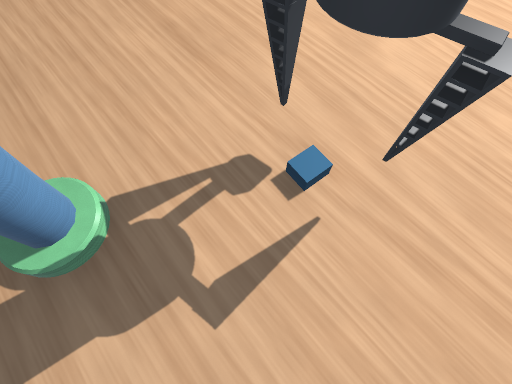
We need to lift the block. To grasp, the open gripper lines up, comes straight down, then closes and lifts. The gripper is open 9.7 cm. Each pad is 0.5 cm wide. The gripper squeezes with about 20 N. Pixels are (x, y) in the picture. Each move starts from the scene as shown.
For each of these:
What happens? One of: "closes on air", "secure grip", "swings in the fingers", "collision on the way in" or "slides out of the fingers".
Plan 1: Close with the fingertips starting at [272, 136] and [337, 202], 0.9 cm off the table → secure grip
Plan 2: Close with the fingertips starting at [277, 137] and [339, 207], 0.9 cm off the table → secure grip
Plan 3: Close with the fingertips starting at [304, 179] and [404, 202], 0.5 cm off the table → collision on the way in
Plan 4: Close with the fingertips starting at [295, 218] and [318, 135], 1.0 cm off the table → secure grip
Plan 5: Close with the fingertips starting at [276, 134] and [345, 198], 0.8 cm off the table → secure grip
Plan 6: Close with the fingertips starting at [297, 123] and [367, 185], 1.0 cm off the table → closes on air
